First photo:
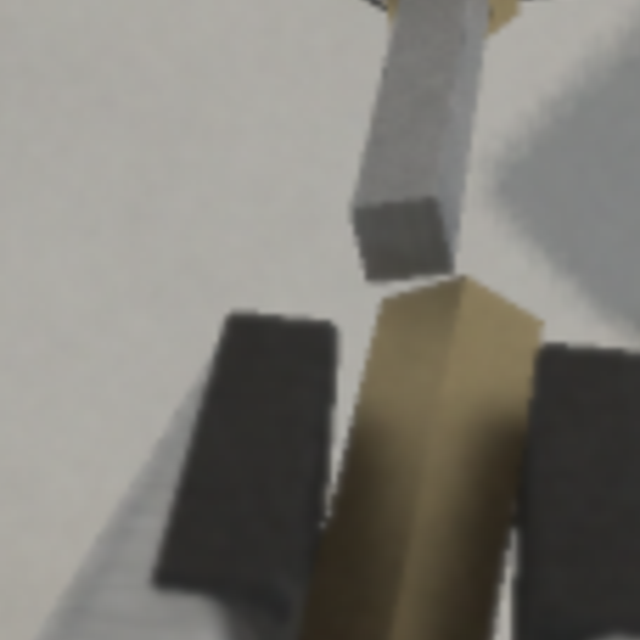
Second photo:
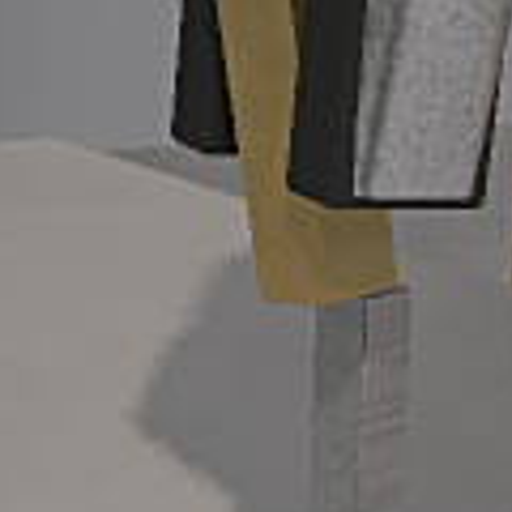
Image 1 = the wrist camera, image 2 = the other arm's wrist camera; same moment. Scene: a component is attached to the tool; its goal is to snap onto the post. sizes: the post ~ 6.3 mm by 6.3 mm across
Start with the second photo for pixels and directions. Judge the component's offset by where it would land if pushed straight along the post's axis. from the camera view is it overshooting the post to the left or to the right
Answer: to the left
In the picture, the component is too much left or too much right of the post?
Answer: Too much left
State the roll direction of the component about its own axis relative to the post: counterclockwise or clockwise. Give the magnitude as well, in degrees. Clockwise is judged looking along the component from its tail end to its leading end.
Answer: 16° clockwise
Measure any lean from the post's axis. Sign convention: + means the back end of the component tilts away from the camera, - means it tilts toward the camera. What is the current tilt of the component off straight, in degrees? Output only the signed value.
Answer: -2
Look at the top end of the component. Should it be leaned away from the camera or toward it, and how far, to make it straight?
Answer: Away from the camera, 2 degrees
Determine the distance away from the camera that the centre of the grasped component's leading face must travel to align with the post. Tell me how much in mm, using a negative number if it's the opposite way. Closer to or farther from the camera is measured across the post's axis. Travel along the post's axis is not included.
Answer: 7
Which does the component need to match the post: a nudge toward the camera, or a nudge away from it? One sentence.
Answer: It needs a nudge away from the camera.
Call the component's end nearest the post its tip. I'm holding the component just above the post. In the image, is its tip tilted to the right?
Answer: Yes
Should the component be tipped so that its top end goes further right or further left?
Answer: right
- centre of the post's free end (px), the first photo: (402, 241)
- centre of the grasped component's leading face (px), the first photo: (459, 342)
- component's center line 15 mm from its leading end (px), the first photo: (428, 494)
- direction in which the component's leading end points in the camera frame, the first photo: [0.16, -0.61, 0.78]
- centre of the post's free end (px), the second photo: (364, 287)
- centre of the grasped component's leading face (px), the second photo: (330, 284)
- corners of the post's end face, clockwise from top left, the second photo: (314, 285), (362, 275), (414, 288), (366, 300)
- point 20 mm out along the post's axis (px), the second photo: (374, 67)
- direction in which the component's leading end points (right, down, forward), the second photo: [0.07, 0.95, 0.30]
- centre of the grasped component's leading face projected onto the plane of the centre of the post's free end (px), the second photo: (329, 307)
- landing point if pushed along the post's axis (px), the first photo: (461, 325)
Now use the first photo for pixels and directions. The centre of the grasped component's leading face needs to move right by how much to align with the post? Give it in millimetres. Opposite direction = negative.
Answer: -5
